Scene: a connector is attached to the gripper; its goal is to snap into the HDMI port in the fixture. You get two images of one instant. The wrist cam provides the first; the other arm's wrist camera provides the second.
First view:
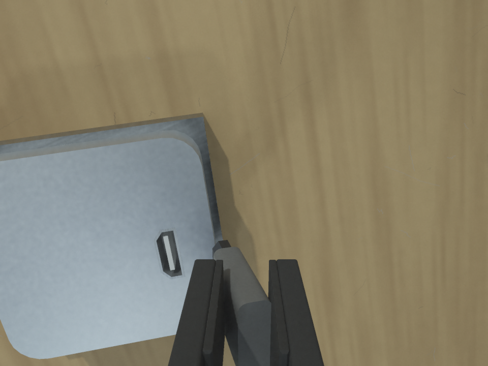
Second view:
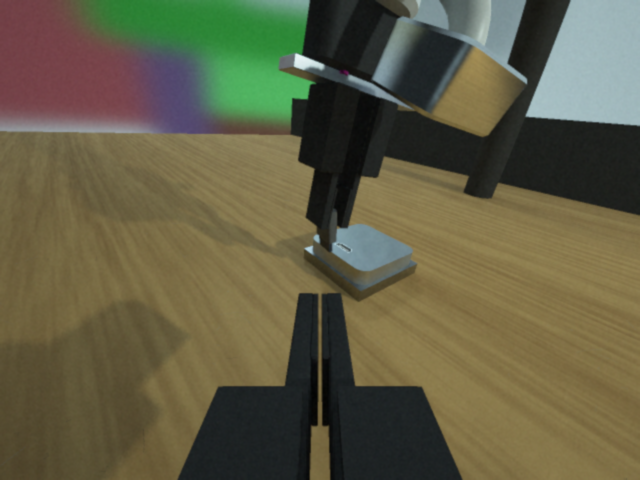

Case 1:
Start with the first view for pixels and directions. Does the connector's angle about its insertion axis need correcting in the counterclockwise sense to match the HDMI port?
Yes.

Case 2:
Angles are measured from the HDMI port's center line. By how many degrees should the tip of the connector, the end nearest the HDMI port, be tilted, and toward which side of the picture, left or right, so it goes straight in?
9° to the right

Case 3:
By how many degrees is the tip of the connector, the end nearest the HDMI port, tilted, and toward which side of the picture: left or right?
9° to the left

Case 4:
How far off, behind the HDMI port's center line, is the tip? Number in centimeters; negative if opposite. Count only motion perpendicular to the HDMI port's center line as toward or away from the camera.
0.19

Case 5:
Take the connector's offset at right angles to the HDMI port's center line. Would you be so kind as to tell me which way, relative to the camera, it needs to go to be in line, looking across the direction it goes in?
Toward the camera

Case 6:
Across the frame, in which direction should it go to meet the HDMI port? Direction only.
left

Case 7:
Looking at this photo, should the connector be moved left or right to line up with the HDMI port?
It should be moved left.

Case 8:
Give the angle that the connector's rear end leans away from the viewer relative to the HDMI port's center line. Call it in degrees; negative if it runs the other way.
-1
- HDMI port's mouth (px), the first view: [168, 254]
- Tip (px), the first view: [220, 262]
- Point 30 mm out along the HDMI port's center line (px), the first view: [158, 324]
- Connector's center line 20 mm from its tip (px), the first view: [238, 302]
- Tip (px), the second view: [326, 247]
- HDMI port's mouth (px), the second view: [344, 247]
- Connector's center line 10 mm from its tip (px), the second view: [326, 236]
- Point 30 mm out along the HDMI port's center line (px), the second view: [349, 211]
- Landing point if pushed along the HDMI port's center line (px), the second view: [326, 249]
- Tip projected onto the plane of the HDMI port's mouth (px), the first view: [219, 259]
